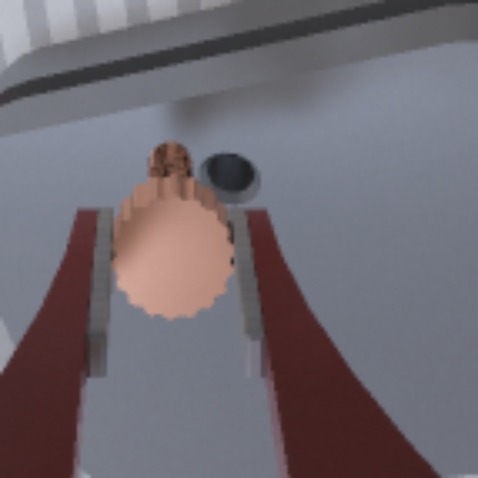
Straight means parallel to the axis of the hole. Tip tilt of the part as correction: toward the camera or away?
As correction, the tip should be tilted 18° toward the camera.
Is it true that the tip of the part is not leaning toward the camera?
Yes
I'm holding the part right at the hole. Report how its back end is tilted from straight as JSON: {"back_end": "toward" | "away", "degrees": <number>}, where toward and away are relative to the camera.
{"back_end": "toward", "degrees": 18}
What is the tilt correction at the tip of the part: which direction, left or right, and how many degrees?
Right, 7°
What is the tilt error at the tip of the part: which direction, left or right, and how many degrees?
Left, 7°
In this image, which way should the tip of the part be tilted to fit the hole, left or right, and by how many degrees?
Right, 7 degrees
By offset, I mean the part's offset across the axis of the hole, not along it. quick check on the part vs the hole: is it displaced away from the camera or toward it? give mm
toward the camera, 6 mm
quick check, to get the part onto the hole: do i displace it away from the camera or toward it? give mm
away from the camera, 6 mm
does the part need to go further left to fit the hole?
no
